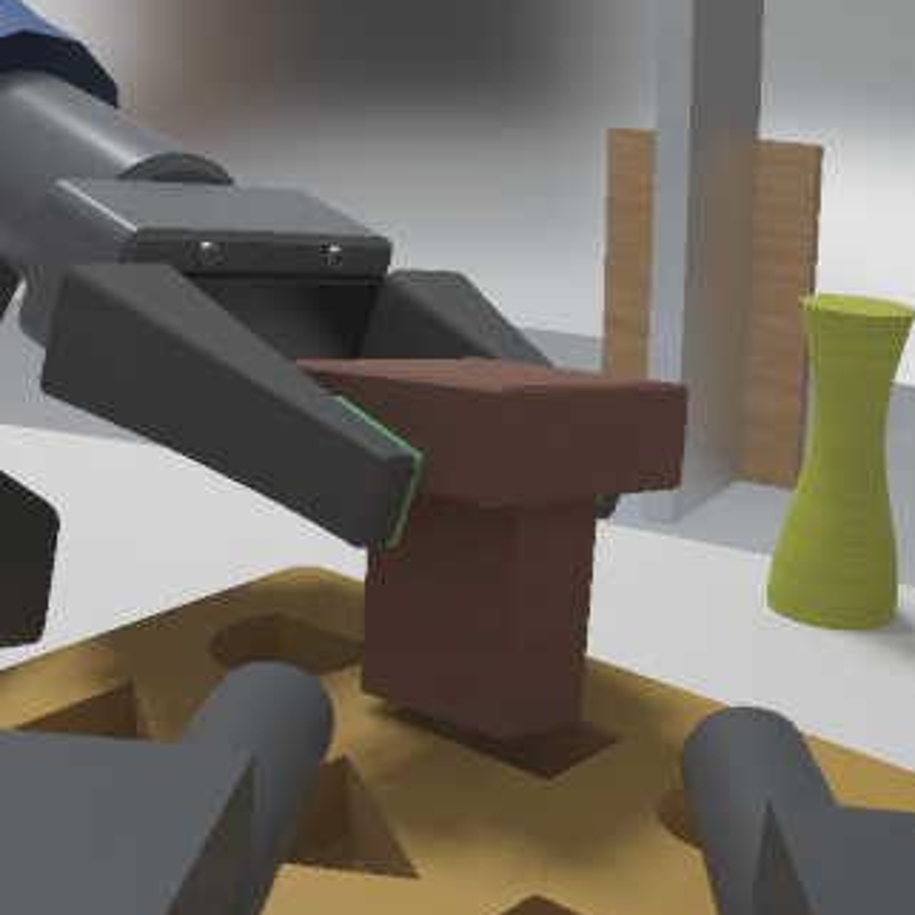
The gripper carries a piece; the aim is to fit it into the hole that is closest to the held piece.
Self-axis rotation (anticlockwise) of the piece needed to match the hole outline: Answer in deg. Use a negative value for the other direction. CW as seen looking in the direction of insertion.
2.2
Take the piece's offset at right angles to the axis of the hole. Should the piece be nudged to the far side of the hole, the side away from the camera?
No
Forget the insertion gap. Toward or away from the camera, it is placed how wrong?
Too far away from the camera
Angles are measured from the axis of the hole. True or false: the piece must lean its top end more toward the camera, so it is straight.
True
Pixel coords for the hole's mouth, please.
(506, 725)
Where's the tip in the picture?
(469, 705)
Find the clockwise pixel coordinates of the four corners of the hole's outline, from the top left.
(391, 714), (470, 679), (622, 736), (546, 777)
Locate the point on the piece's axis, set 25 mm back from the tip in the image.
(477, 574)
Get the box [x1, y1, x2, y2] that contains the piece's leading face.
[360, 674, 580, 740]
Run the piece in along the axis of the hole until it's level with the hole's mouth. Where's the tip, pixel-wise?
(468, 718)
